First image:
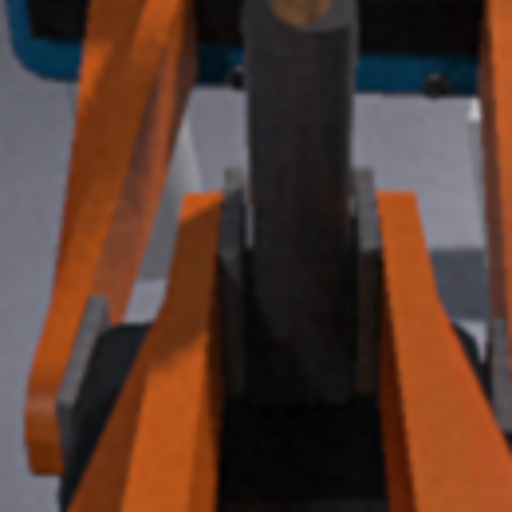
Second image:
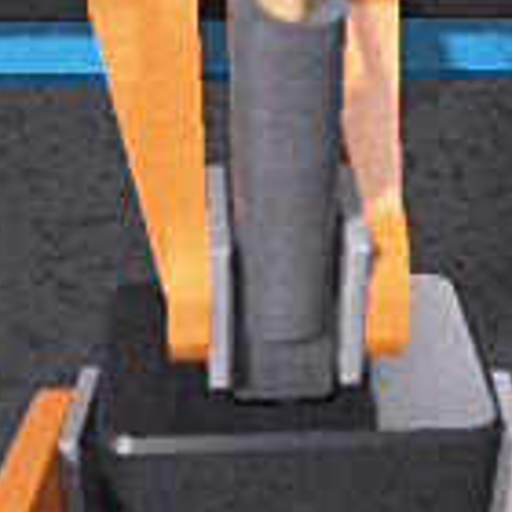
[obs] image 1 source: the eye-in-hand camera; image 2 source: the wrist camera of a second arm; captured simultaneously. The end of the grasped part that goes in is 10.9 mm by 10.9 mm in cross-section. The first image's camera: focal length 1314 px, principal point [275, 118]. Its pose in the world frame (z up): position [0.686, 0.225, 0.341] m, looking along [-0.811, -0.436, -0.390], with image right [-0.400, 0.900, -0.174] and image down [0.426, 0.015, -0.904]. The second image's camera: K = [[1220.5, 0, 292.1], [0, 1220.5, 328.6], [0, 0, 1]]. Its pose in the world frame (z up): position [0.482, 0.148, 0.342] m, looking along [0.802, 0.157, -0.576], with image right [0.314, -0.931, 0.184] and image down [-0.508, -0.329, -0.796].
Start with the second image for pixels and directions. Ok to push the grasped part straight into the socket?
Yes. It's lined up and straight, so slide it straight in.
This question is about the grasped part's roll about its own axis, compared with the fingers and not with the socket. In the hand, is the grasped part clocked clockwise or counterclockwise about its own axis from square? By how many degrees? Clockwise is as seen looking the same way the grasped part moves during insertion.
0°
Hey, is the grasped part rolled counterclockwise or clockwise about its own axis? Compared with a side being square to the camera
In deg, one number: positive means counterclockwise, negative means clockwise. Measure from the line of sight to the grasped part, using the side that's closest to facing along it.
+5
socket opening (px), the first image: [300, 376]
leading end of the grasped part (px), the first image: [300, 373]
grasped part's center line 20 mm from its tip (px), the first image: [300, 205]
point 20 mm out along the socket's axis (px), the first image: [298, 209]
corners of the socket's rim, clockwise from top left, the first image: [248, 345], [352, 344], [356, 410], [244, 410]
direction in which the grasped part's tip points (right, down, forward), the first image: [0.01, 0.91, 0.42]
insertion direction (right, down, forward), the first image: [0.01, 0.90, 0.43]
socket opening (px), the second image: [280, 372]
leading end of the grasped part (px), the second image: [280, 368]
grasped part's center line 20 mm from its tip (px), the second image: [283, 205]
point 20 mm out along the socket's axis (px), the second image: [284, 209]
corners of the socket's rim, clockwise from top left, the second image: [226, 343], [327, 340], [338, 403], [230, 406]
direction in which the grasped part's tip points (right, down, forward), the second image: [-0.02, 0.82, 0.57]
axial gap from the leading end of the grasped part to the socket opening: 0 mm
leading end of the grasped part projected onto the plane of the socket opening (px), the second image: [280, 371]
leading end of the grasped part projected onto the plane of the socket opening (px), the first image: [300, 376]
